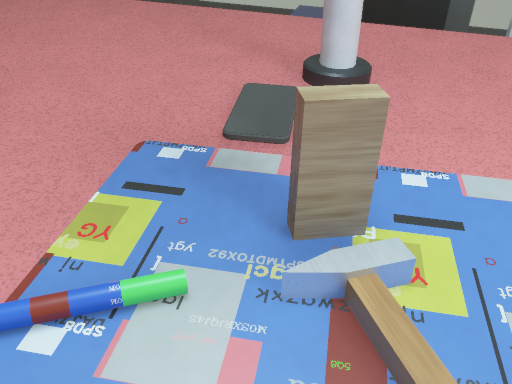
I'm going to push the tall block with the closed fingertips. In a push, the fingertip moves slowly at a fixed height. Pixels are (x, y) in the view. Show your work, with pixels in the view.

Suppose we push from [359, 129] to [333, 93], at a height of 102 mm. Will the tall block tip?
Center of mass: [333, 166]
The push is 102 mm up, and the edge of the base is 12 mm past the center of mass.
Tipping takes table friction over about 0.1, and most tables have more.
Answer: Yes.
